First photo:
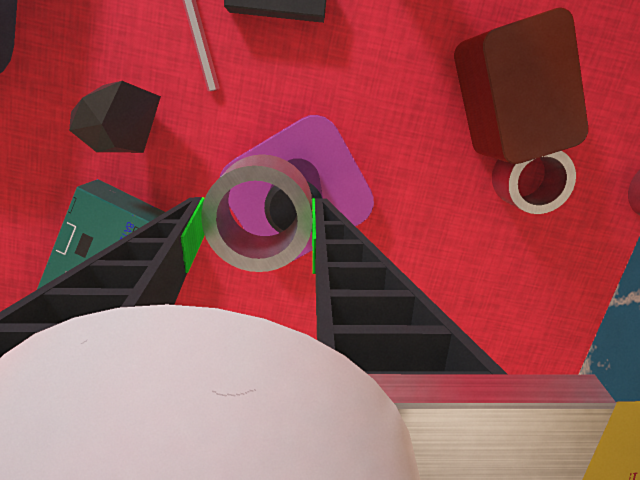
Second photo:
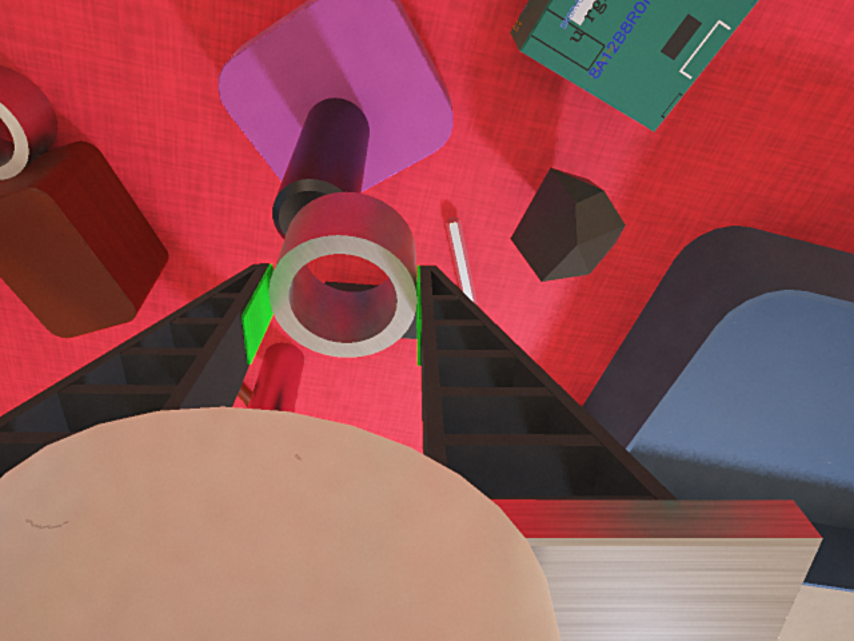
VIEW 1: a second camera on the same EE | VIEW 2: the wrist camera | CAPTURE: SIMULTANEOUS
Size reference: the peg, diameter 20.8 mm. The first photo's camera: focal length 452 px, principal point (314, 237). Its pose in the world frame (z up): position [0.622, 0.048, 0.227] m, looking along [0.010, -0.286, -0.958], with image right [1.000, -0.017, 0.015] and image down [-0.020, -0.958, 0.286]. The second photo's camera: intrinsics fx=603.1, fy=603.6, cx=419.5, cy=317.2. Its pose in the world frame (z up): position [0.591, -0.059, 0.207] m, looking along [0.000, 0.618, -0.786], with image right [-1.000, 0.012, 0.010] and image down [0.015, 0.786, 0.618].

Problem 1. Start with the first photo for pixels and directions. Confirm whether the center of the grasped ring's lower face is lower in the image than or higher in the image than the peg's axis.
Higher
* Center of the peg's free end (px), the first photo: (294, 209)
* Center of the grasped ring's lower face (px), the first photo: (264, 202)
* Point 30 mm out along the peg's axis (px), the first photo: (291, 233)
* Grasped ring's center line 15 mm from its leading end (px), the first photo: (259, 215)
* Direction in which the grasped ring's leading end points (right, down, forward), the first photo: [-0.01, -0.32, 0.95]
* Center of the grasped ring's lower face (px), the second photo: (351, 252)
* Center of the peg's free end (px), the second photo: (313, 222)
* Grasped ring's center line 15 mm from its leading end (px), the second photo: (345, 286)
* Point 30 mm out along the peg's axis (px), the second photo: (294, 294)
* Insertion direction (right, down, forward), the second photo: [-0.01, -0.62, 0.79]
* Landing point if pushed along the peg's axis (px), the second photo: (353, 236)
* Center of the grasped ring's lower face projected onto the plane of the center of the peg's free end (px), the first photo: (266, 198)
